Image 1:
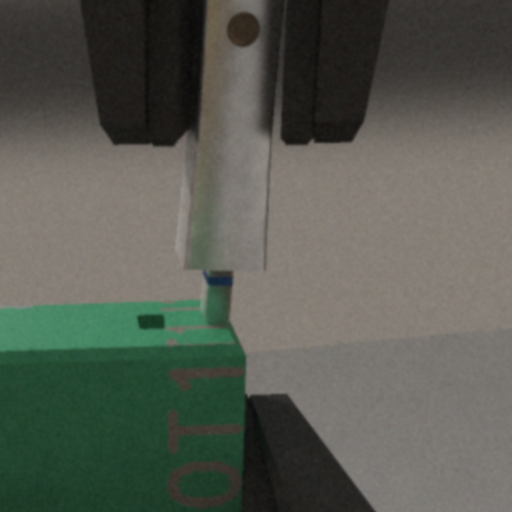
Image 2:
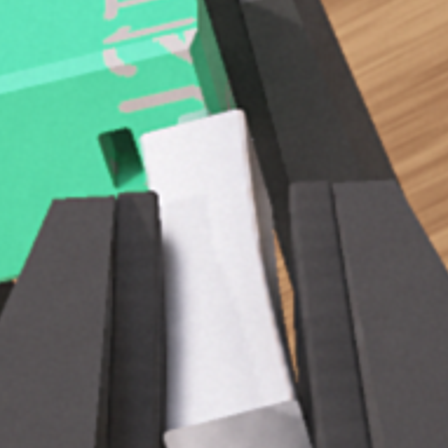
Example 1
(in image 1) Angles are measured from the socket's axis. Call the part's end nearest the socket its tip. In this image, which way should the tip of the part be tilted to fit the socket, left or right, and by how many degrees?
Right, 3 degrees
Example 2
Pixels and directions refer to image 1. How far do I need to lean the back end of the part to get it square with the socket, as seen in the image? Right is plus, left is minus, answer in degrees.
-3°
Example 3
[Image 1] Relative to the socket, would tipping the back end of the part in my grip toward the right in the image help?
No
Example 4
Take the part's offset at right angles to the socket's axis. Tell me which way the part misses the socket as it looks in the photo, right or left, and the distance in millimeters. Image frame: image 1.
Right, 5.3 millimeters
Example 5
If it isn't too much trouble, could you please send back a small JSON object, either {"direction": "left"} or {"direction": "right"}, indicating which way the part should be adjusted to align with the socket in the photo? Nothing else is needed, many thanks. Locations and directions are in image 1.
{"direction": "left"}
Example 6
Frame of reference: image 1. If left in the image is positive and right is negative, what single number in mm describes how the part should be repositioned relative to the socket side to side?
+5.3 mm
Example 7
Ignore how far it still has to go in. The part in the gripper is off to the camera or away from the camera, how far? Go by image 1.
Away from the camera, 0.7 mm.
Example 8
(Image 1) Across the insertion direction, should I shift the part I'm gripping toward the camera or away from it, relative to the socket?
I should shift it toward the camera.
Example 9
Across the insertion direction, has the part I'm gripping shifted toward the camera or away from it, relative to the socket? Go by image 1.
It has shifted away from the camera.
